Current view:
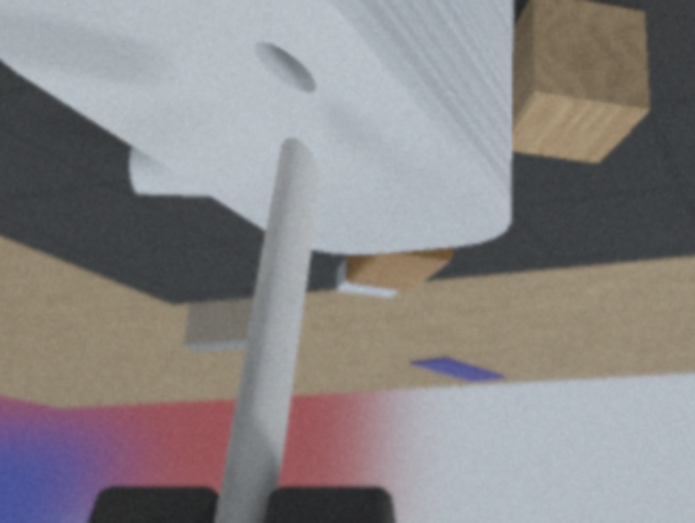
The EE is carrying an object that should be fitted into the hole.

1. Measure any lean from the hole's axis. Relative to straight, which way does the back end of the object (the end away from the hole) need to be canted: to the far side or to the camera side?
Far side
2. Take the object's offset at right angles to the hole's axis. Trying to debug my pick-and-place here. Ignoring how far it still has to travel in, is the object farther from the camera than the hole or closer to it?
Farther
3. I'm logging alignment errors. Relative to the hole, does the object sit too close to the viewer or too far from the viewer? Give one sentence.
It sits too far from the viewer.
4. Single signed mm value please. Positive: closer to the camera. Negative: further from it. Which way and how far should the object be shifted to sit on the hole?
4
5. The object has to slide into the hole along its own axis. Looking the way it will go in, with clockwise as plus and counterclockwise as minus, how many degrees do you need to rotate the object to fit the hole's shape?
-17°
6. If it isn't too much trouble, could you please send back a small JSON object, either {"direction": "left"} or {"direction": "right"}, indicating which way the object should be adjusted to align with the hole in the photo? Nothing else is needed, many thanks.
{"direction": "left"}
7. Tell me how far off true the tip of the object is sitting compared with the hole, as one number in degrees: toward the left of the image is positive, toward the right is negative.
-2°
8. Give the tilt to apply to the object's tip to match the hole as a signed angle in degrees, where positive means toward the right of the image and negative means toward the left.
-2°
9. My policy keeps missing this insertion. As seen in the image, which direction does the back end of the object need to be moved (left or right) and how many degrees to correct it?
Right, 2 degrees
